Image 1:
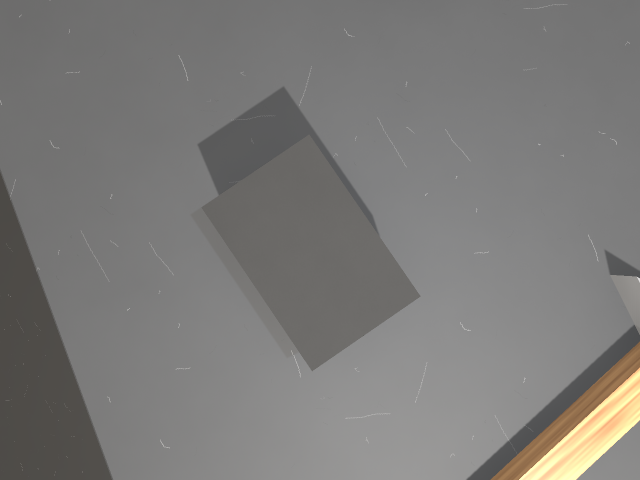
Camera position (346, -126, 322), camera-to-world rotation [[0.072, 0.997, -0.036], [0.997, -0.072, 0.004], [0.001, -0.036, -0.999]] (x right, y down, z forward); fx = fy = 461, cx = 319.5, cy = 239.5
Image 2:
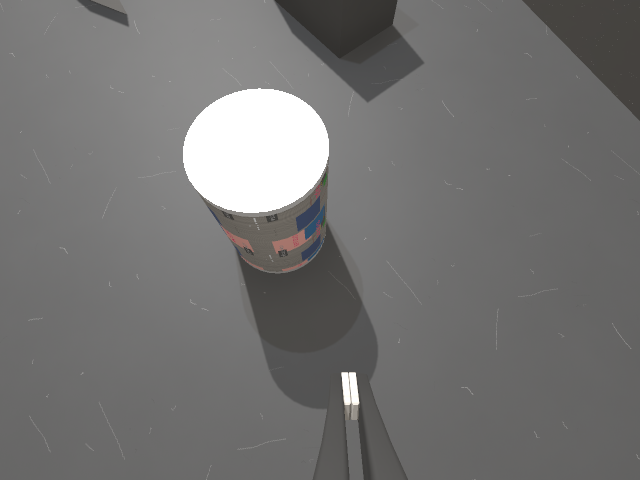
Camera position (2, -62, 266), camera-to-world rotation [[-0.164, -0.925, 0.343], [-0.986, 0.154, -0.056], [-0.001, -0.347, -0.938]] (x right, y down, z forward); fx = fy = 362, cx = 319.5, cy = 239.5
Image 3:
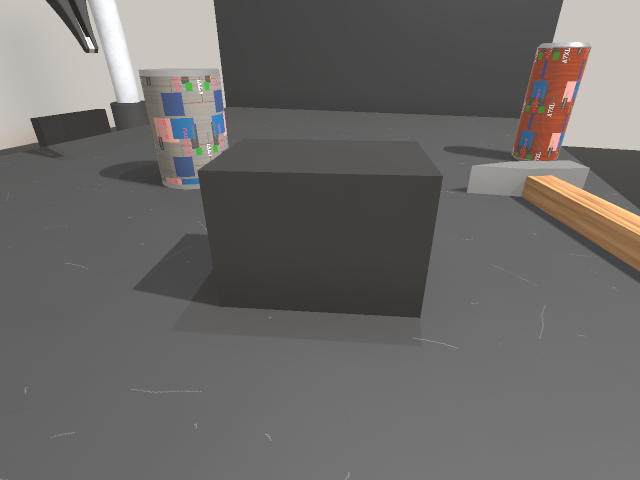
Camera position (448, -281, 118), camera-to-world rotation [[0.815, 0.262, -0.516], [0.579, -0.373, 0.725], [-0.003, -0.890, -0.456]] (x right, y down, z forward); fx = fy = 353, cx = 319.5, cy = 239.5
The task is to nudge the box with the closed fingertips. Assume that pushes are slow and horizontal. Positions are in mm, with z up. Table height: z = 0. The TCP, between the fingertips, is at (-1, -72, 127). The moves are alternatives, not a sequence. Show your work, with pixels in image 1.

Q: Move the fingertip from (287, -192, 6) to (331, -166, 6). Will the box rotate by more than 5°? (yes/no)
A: Center of mass: (311, 252)
Path: (217, 177) to (259, 239)
Looking along the push, its line passes 25 mm right of the center of mass.
Pushing on the right turns it counterclockwise.
Answer: yes

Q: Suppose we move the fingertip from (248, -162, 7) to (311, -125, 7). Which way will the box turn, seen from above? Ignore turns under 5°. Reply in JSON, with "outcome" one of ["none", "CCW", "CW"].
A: Center of mass: (311, 252)
Path: (257, 118) to (317, 205)
Looking along the push, its line passes 21 mm left of the center of mass.
Pushing on the left turns it clockwise.
Answer: {"outcome": "CW"}

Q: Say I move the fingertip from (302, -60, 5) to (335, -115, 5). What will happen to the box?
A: Center of mass: (311, 252)
Path: (410, 186) to (333, 239)
The line of the push goes through the center of mass.
That leaves almost no lever to turn it.
Answer: It slides along with almost no turn.

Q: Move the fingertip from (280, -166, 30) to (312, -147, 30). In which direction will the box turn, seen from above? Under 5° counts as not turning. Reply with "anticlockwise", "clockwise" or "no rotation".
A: Center of mass: (311, 252)
Path: (250, 158) to (282, 205)
Looking along the push, its line passes 1 mm left of the center of mass.
That leaves almost no lever to turn it.
Answer: no rotation

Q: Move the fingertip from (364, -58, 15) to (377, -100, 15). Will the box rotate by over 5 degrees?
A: Center of mass: (311, 252)
Path: (422, 275) to (361, 299)
Looking along the push, its line passes 41 mm left of the center of mass.
Pushing on the left turns it clockwise.
Answer: Yes
